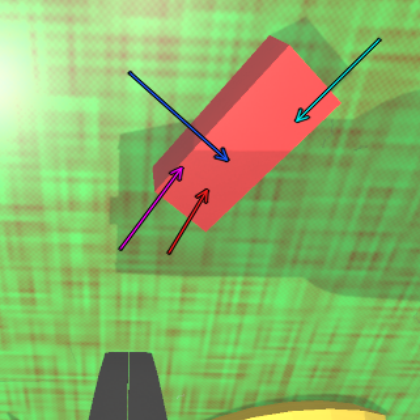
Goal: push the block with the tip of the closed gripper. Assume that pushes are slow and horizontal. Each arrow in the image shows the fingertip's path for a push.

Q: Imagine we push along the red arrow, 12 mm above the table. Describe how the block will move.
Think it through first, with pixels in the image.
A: The push goes from [169, 252] to [206, 190].
In the image, it goes mostly up.
The center of mass is at [236, 138].
The push's line passes through the center of mass.
Pushing up, through the center of mass, slides it with almost no turn.
Answer: It slides along with almost no turn.
